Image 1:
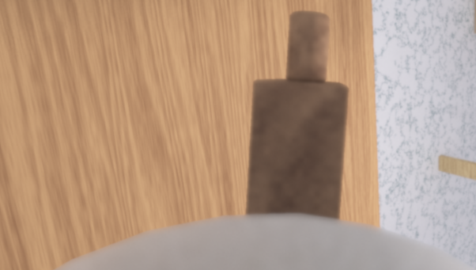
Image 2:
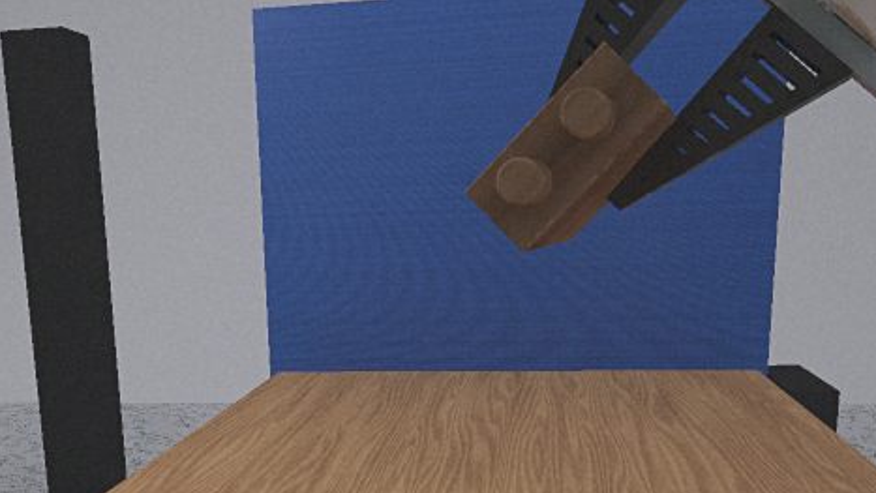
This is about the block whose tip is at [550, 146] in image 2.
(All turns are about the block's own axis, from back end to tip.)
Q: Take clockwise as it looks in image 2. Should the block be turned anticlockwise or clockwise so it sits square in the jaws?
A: Anticlockwise
